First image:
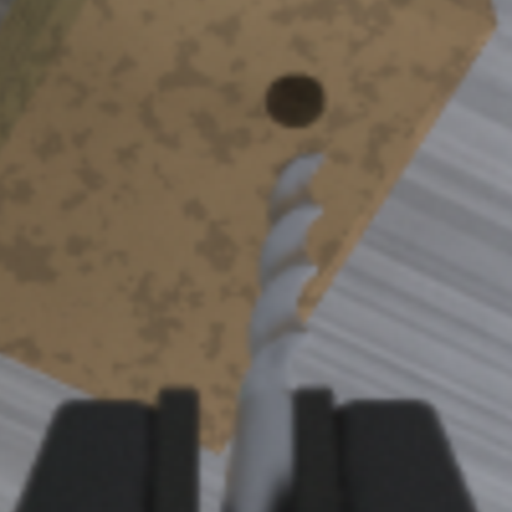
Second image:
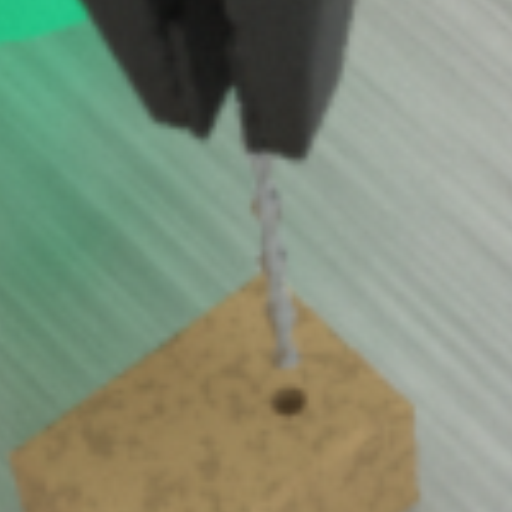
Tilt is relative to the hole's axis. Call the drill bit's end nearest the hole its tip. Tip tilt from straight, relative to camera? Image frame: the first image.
7.6° away from the camera.
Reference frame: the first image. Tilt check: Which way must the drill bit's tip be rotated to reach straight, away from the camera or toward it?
The tip must be rotated 7.6° toward the camera.
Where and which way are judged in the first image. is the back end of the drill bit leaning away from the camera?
no
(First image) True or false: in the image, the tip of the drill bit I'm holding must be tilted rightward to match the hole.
False
